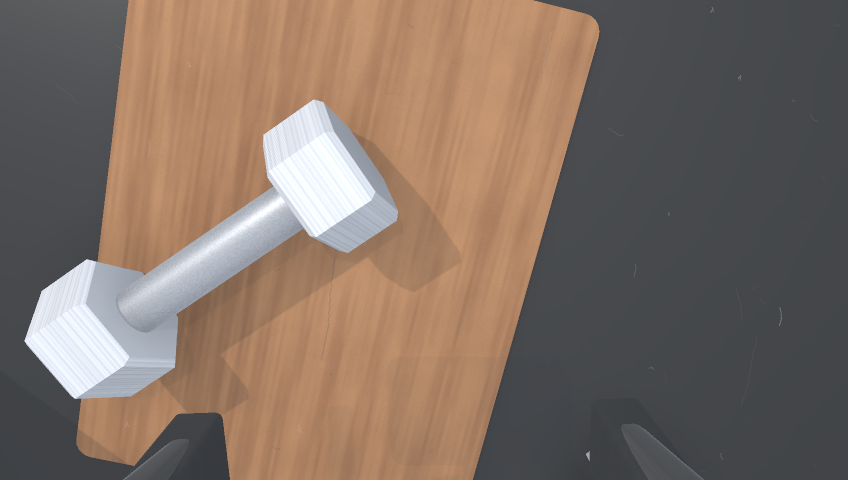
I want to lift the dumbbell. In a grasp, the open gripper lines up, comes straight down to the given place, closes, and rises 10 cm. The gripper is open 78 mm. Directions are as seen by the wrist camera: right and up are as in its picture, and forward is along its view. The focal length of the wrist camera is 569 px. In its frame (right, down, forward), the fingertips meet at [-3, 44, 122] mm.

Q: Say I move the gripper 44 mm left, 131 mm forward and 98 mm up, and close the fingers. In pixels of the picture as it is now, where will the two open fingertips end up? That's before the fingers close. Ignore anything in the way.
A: [229, 120] and [404, 114]

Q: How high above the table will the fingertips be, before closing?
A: 36 mm

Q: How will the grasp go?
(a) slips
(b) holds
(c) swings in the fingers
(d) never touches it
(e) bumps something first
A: a

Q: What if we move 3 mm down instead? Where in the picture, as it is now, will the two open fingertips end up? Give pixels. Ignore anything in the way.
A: [225, 460] and [588, 448]

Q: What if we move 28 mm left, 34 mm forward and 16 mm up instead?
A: [169, 343] and [452, 333]
